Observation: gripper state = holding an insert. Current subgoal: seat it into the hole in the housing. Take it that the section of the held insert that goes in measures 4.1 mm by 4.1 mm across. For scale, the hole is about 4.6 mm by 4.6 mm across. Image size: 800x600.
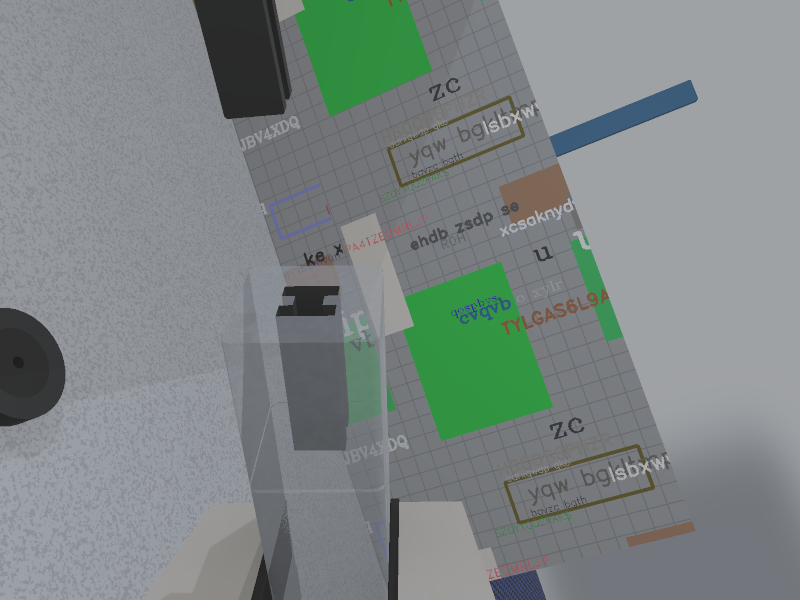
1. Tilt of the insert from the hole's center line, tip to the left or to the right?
Right
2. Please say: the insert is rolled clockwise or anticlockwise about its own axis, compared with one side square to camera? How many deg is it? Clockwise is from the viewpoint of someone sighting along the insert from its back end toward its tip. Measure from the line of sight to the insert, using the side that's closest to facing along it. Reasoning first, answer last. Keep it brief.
Across its tip, its midline runs from x=231, y=108 to x=289, y=103
Square to the camera, that would run from x=230, y=111 to x=289, y=101
So it's rolled about 14° clockwise
Answer: Clockwise, 14 degrees
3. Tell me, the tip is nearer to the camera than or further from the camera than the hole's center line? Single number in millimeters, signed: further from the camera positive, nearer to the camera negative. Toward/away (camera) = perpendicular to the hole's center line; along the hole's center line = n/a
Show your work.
Tip at x=260, y=106, hole at x=308, y=300
Gap along the axis ≈ 15.2 mm
Pushed straight in, it lands at x=283, y=291
Its miss has a component of 11.5 px further from the camera
Scale that way ≈ 6.21 px/mm
Offset = 11.5 / 6.21 = 1.9 mm
Answer: +1.9
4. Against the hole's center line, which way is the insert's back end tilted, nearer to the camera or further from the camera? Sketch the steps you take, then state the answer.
If it were straight, the insert would be seen about 76° from end-on
It's seen about 71° from end-on
Its back end leans 76 - 71 = 5° nearer to the camera, so its tip points further from the camera
Answer: Nearer
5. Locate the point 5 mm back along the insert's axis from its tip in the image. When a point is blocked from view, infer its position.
x=243, y=31
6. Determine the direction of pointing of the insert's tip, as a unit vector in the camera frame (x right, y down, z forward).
[0.08, 0.79, 0.61]
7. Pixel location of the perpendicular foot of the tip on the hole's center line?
x=288, y=111
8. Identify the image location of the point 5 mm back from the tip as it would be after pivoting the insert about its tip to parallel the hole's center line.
x=250, y=29
